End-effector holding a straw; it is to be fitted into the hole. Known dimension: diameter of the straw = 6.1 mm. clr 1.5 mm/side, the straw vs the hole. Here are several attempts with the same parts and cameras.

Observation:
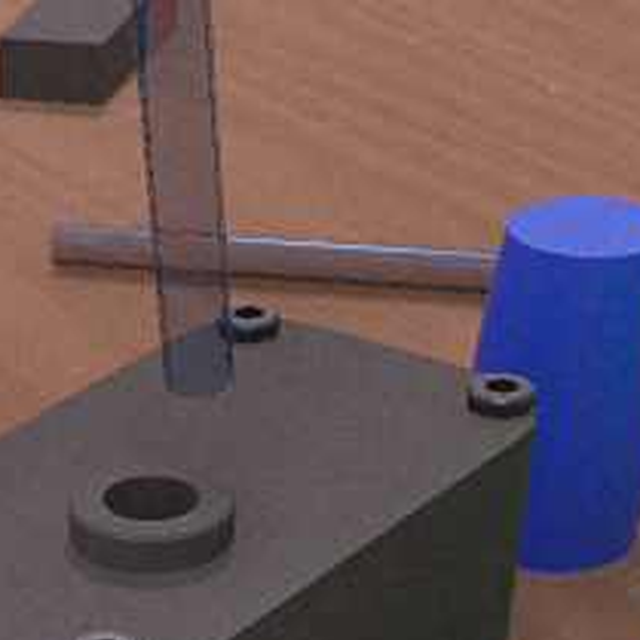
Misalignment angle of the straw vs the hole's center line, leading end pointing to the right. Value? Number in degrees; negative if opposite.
5
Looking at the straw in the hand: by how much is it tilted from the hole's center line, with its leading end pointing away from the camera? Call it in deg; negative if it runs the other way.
7
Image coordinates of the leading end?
(199, 379)
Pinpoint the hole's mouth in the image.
(151, 498)

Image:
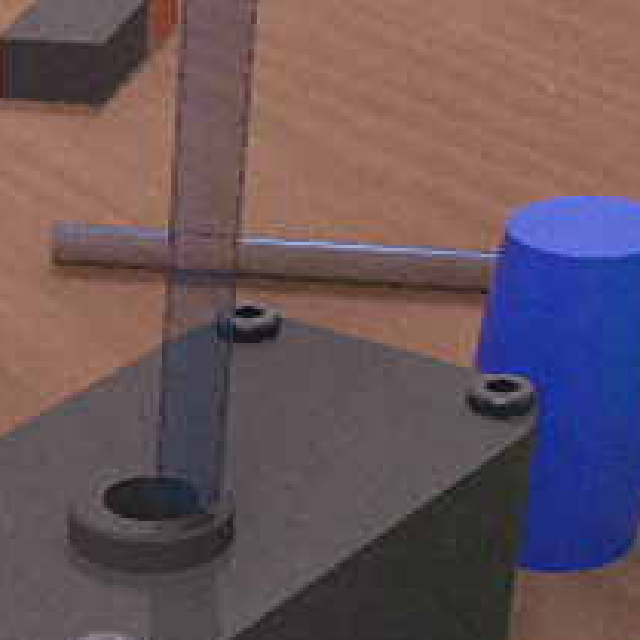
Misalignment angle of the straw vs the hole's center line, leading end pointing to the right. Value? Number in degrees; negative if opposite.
-2
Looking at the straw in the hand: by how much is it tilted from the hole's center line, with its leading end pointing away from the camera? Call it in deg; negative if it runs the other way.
2
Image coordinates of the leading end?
(187, 494)
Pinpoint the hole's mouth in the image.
(151, 498)

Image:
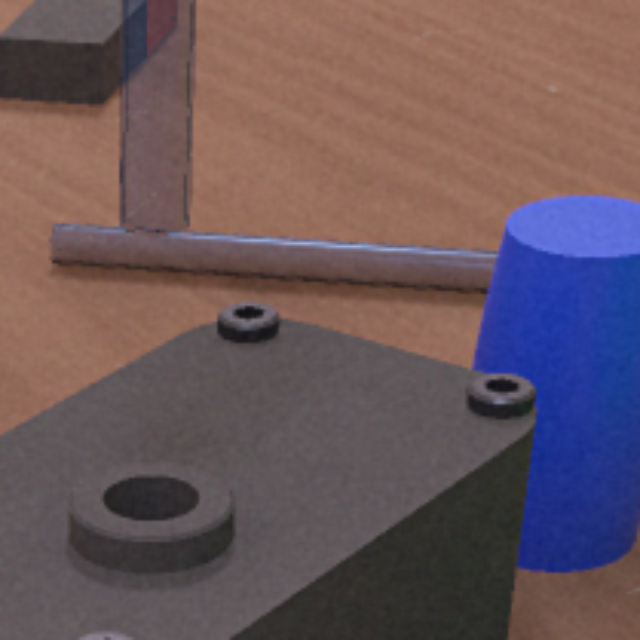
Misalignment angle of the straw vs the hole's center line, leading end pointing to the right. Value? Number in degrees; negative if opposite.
0
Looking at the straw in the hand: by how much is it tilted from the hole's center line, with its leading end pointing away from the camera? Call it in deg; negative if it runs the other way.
0
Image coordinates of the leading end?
(154, 223)
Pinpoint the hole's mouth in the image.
(151, 498)
